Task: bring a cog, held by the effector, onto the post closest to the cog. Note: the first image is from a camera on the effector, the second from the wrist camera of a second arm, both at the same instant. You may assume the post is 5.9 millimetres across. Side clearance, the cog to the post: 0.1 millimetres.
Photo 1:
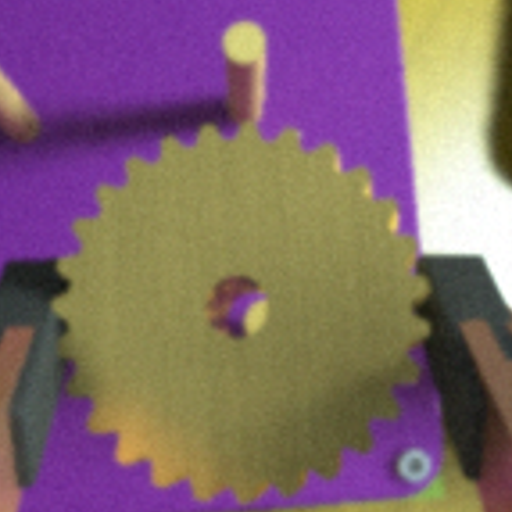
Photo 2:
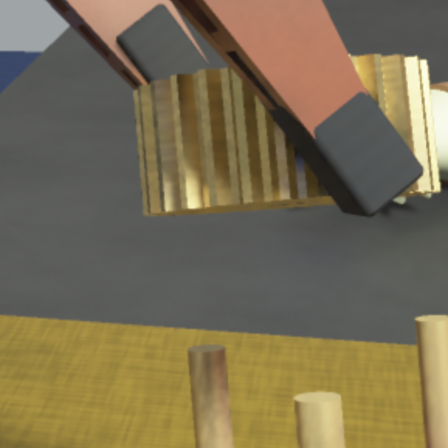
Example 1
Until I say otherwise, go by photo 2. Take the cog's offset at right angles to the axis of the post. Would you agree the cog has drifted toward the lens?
No
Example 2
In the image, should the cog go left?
No
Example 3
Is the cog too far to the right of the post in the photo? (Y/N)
N
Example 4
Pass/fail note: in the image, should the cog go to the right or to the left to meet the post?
To the right
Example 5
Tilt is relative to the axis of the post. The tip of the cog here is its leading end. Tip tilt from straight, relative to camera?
6.9° toward the camera.
